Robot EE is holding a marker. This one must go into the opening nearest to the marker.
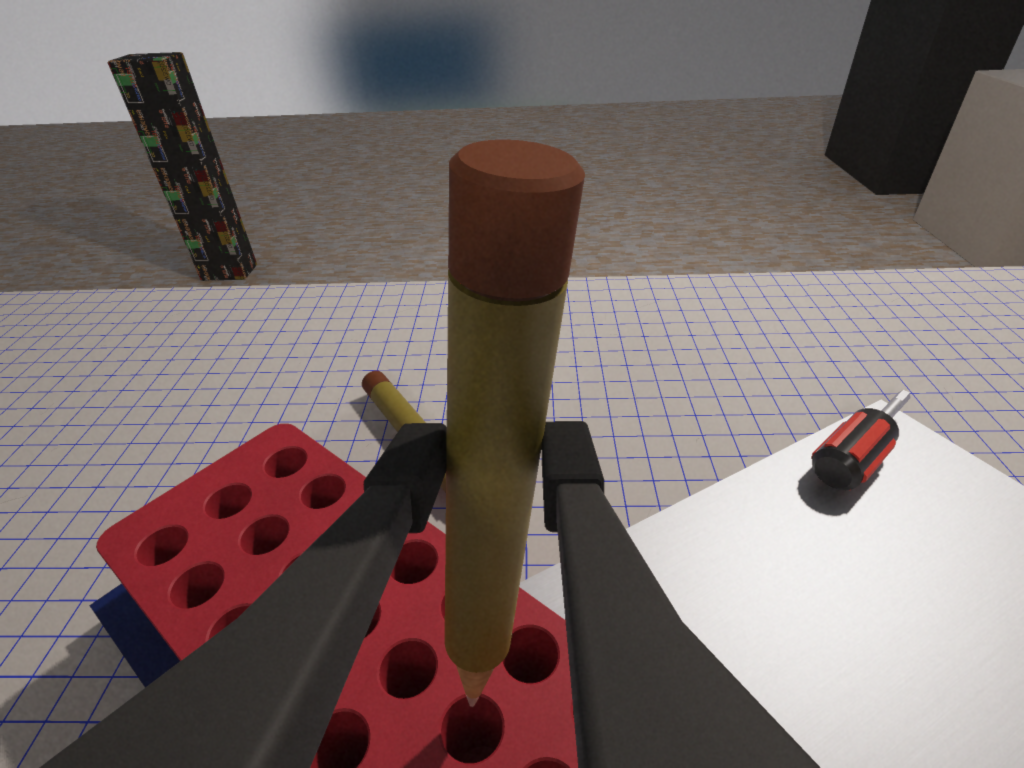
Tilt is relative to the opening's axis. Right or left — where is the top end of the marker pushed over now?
It is pushed over to the right.

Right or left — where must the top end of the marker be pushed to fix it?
It must be pushed to the left.

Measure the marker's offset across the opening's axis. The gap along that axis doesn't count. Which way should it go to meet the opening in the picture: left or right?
Left

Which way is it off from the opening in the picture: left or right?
Right

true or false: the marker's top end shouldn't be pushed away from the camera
false

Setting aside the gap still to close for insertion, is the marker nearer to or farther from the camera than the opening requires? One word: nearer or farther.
farther
